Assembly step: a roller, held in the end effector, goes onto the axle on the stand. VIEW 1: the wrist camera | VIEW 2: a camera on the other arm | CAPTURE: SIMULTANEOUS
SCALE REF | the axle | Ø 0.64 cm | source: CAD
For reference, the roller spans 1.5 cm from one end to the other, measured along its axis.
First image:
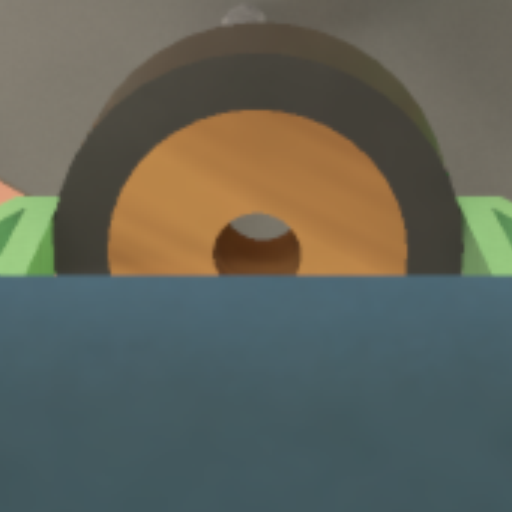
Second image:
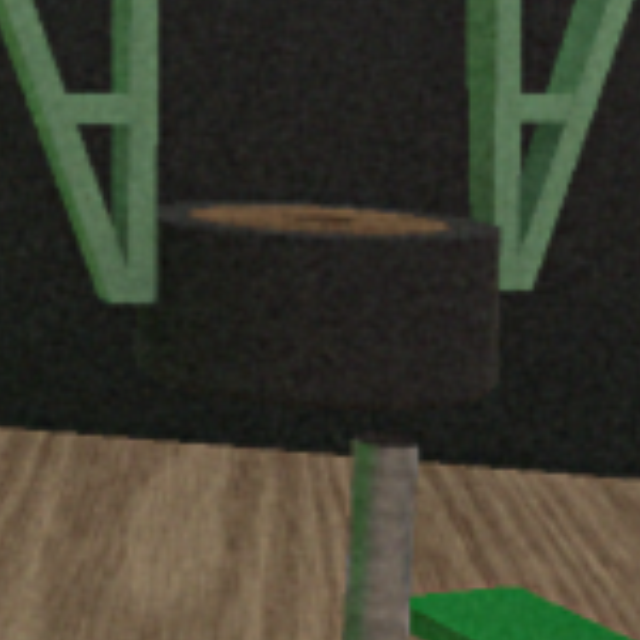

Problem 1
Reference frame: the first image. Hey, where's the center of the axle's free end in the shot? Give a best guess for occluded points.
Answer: (203, 139)
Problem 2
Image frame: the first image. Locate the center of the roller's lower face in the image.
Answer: (262, 202)
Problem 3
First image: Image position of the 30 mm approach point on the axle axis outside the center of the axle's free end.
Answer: (169, 234)
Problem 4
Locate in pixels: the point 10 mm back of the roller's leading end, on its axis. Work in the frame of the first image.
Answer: (259, 235)
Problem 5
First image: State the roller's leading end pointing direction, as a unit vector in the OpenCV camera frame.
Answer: [0.03, -0.29, 0.96]
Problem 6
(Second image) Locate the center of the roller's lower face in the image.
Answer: (313, 374)
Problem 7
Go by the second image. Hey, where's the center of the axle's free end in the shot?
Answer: (385, 440)
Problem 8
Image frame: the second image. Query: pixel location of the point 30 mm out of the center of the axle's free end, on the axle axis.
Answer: (402, 133)
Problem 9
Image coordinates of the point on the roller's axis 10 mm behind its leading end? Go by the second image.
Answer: (316, 273)
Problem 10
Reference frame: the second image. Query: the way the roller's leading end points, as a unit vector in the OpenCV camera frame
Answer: [-0.04, 1.00, -0.04]
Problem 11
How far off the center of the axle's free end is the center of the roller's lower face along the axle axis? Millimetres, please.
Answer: 5 mm
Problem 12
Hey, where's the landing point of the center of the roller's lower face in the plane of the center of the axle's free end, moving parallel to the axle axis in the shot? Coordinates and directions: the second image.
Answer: (310, 429)
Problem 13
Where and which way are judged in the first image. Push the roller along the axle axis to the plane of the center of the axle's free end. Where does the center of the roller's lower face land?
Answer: (265, 186)
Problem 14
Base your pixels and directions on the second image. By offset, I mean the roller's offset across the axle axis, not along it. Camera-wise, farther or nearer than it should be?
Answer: Farther
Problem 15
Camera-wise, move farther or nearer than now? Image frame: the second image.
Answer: Nearer
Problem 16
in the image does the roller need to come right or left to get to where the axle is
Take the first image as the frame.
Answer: left
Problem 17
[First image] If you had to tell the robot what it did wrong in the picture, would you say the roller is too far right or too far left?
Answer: I'd say it's too far right.
